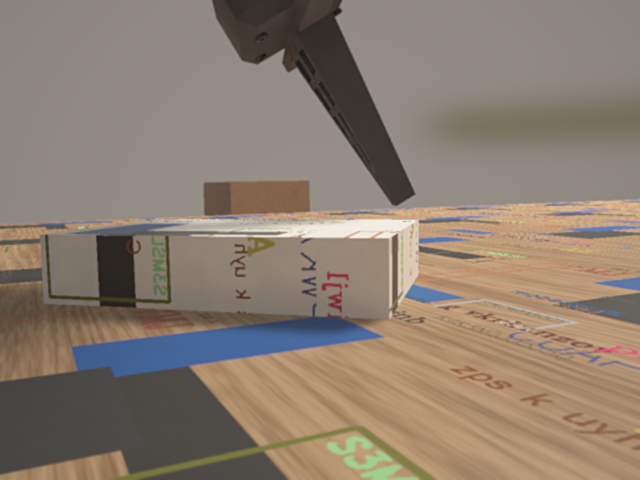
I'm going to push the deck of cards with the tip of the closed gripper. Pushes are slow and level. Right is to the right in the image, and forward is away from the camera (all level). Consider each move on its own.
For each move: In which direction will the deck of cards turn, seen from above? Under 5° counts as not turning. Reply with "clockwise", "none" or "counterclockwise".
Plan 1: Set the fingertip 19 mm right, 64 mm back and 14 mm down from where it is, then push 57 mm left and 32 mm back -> clockwise
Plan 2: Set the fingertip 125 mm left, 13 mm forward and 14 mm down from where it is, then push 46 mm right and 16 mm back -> clockwise
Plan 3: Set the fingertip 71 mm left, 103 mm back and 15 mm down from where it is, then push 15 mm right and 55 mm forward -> none
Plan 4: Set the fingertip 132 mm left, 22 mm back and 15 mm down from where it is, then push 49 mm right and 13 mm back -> none
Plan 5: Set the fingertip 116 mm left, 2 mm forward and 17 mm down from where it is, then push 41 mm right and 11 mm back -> clockwise
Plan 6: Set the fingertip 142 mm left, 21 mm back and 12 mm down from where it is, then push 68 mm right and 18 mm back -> none
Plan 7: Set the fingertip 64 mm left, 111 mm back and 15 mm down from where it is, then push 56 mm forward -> clockwise
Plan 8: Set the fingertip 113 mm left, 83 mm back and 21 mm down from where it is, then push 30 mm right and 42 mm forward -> clockwise
